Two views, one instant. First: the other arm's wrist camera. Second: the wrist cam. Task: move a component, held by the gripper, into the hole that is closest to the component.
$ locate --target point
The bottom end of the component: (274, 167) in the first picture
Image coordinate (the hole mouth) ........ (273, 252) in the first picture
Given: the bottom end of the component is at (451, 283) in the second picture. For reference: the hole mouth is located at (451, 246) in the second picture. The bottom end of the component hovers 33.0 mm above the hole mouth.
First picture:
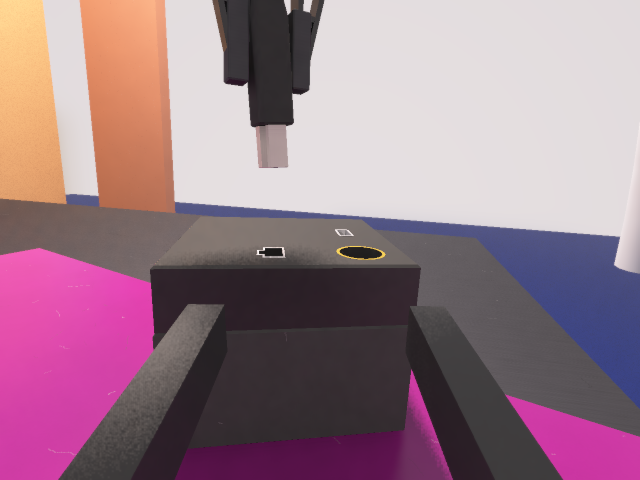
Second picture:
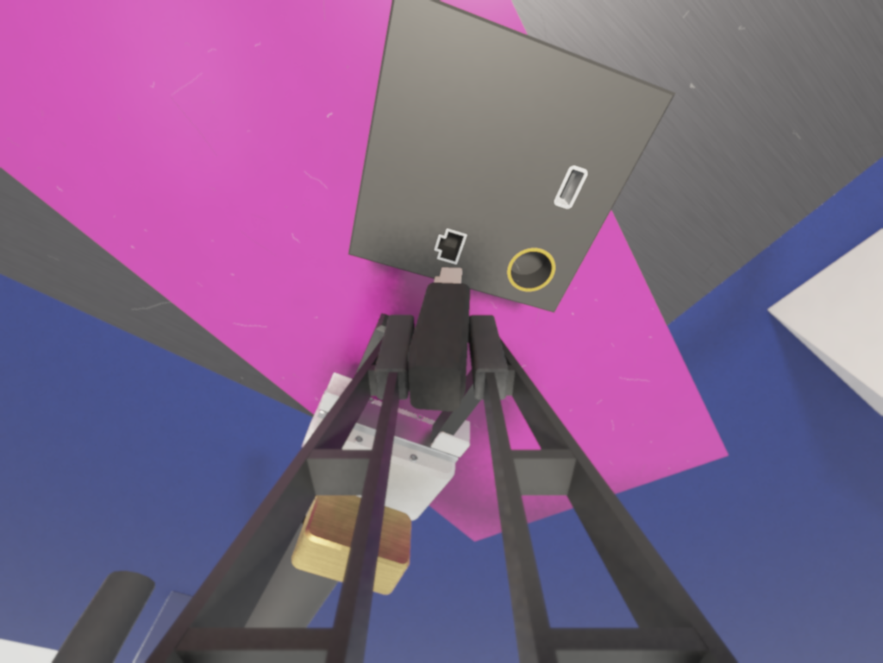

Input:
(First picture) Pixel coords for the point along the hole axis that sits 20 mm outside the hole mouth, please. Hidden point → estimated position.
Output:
(274, 202)
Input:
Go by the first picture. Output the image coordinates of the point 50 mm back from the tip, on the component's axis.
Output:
(265, 20)
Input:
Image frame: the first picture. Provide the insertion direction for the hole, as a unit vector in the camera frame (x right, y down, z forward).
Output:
[-0.05, 0.97, 0.23]
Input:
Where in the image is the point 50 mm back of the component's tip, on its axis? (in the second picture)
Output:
(437, 372)
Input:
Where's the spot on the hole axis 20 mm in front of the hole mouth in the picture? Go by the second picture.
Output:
(451, 267)
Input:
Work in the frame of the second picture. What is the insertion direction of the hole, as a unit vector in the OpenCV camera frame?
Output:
[0.02, -0.56, 0.83]
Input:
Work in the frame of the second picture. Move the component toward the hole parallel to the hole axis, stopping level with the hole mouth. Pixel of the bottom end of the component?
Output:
(451, 246)
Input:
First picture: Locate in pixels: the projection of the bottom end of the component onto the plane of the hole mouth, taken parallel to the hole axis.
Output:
(273, 252)
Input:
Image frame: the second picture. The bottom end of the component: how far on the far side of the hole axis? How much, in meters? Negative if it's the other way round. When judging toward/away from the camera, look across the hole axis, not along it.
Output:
0.000
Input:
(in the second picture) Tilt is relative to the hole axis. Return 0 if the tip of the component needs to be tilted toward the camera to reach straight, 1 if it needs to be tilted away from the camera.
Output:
0
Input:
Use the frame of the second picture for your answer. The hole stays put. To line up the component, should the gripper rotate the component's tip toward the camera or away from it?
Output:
Rotate the tip 3° toward the camera.
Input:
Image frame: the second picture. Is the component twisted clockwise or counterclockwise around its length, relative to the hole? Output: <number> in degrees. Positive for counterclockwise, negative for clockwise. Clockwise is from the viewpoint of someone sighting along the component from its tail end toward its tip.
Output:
+17
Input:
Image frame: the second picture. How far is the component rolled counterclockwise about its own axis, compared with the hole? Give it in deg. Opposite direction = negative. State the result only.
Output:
+17
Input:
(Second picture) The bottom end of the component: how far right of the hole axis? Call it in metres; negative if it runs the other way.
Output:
0.000
